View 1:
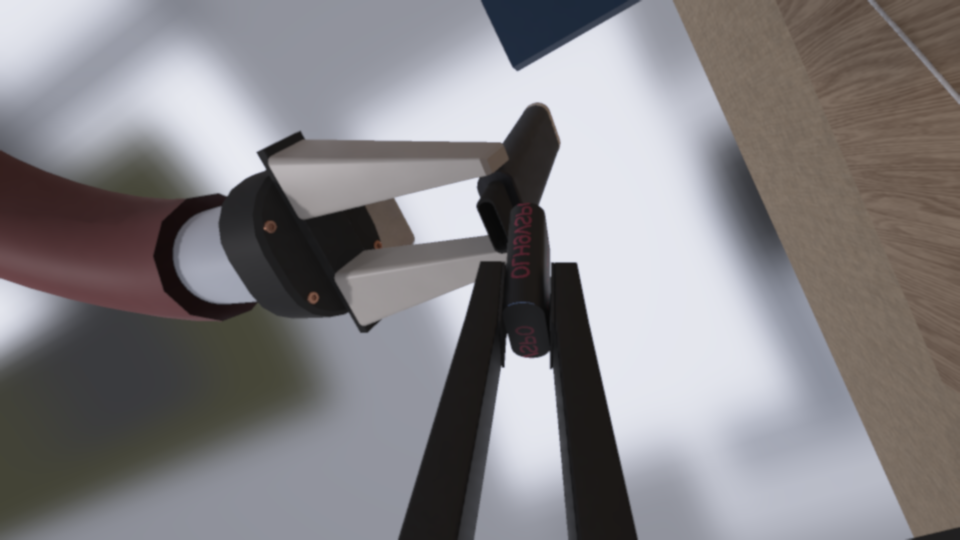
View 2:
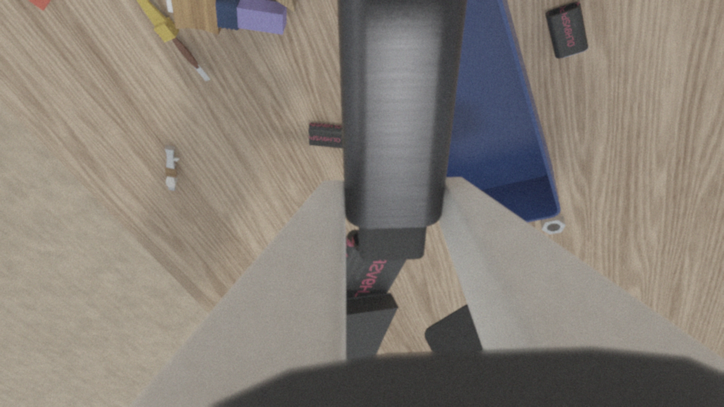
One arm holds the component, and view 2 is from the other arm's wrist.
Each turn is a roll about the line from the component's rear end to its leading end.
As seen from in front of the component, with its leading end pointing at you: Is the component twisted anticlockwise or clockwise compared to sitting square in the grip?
clockwise
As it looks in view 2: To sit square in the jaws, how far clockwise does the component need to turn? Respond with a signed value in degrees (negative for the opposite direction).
-7
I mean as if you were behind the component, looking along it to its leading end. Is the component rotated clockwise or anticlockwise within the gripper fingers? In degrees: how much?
7 degrees anticlockwise
